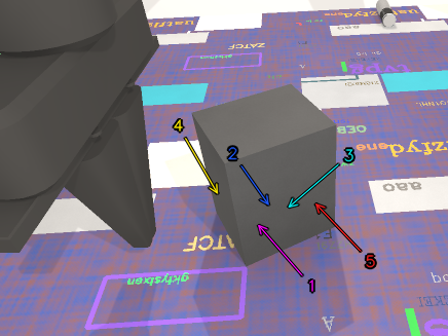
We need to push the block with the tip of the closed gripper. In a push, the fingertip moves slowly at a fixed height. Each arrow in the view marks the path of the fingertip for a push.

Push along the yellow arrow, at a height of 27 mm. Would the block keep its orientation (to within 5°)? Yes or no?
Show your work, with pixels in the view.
The push goes from [185, 138] to [217, 192].
In the view, it goes mostly down.
The center of mass is at [268, 174]. Projected to the push's height, it's at [269, 183].
The push's line passes left of the center of mass.
Pushing down, left of the center of mass, turns it counterclockwise.
Answer: No
